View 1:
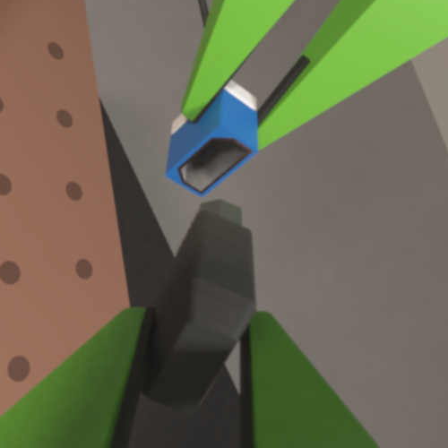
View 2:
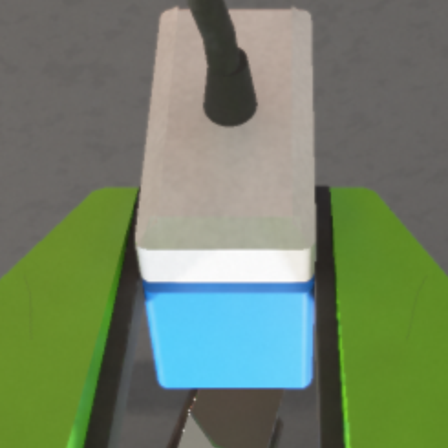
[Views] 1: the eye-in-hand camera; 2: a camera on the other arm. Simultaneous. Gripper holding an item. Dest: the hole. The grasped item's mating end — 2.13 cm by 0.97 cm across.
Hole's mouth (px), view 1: [210, 163]
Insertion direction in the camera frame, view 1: [0.00, -0.71, 0.71]
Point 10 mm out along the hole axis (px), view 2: [241, 311]
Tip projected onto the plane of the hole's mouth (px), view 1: [210, 163]
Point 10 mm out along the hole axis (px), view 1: [209, 188]
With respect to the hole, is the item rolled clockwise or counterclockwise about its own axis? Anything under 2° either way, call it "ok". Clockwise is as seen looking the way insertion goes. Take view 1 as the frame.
Counterclockwise
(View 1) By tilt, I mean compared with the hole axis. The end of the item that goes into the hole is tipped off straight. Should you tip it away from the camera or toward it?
toward
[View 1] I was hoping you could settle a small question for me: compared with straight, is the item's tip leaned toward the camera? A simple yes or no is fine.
No
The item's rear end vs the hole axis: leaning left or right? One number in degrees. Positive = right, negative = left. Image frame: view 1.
-1
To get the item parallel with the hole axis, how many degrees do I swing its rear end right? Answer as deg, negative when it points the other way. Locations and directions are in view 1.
+1
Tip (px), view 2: [245, 379]
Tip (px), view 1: [206, 234]
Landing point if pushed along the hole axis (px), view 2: [239, 261]
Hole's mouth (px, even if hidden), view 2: [239, 262]
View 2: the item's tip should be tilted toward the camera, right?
yes
